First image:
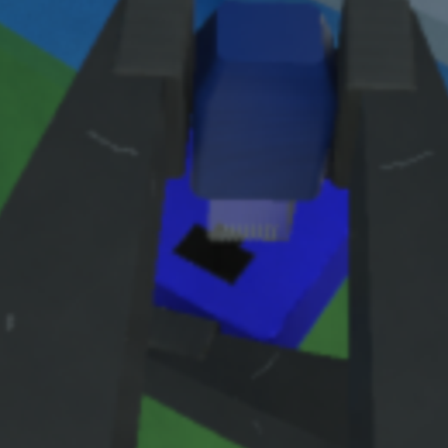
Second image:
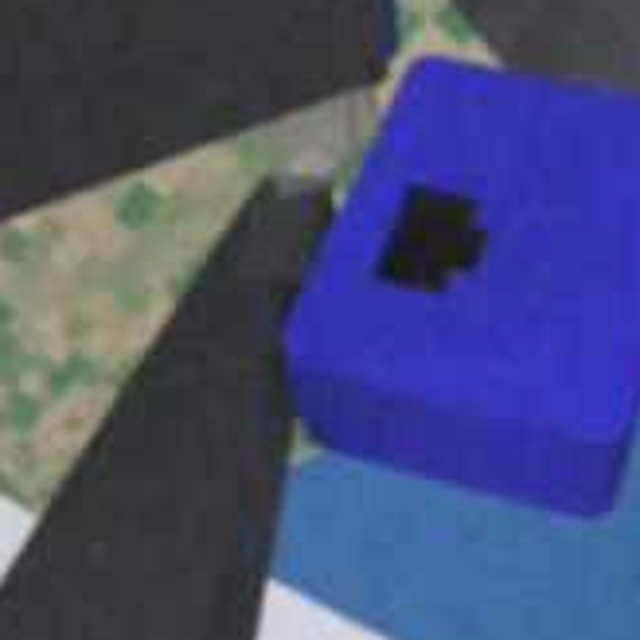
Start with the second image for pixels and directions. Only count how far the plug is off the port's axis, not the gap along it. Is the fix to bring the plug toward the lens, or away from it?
Away from the lens, 7.1 mm.

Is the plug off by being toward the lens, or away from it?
Toward the lens, 7.1 mm.

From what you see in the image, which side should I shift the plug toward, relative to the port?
The right

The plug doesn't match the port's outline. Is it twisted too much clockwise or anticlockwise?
anticlockwise

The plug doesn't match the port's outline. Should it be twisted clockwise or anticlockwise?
clockwise

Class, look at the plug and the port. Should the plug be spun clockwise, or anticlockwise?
clockwise
